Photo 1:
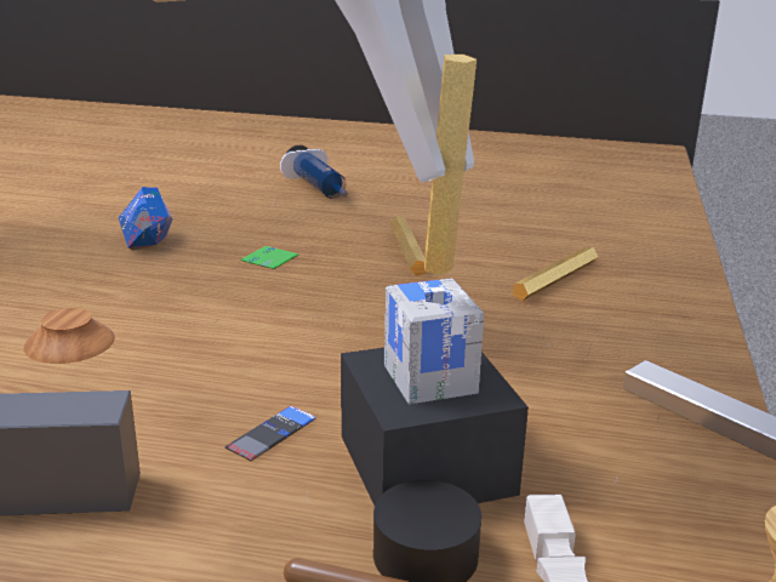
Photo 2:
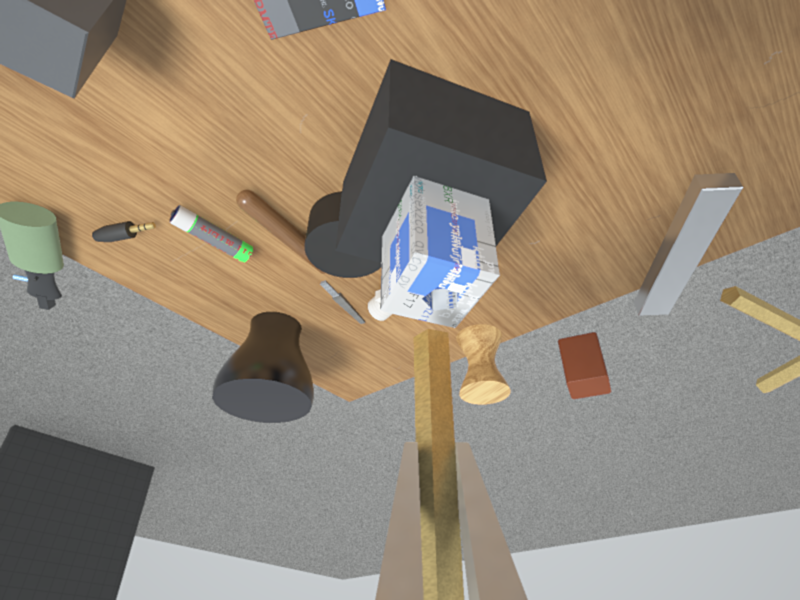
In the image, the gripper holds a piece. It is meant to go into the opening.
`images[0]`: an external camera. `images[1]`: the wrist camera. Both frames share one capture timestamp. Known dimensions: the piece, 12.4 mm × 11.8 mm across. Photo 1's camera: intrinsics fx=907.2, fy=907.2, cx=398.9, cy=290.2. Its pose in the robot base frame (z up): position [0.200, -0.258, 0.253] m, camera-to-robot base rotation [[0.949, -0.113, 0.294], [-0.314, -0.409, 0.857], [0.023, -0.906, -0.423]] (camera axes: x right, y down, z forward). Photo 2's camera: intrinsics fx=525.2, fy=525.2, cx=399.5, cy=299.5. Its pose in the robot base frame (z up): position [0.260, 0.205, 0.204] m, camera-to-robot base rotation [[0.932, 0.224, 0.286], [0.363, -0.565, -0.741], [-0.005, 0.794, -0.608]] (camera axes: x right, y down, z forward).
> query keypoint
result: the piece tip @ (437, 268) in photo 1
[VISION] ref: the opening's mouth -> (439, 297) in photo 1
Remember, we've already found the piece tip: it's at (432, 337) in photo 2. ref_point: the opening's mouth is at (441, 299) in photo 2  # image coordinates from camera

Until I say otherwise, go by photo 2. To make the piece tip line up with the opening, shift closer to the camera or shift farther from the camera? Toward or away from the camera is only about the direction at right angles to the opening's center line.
Closer

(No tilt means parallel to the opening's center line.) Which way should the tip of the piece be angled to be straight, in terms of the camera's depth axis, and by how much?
Away from the camera, 4°

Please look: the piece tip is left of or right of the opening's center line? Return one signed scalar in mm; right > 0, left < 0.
-4

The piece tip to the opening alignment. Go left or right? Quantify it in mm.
Right, 4 mm
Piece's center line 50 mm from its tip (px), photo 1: (449, 153)
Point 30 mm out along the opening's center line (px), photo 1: (442, 232)
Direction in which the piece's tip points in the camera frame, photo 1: [-0.07, 0.88, 0.47]
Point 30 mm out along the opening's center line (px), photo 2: (445, 371)
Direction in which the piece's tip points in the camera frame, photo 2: [0.00, -0.83, 0.55]
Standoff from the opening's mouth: 15 mm
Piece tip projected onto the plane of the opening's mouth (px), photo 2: (430, 302)
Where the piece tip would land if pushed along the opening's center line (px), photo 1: (435, 301)

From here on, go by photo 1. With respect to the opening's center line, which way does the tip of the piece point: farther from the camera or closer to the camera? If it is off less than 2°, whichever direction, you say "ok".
Farther
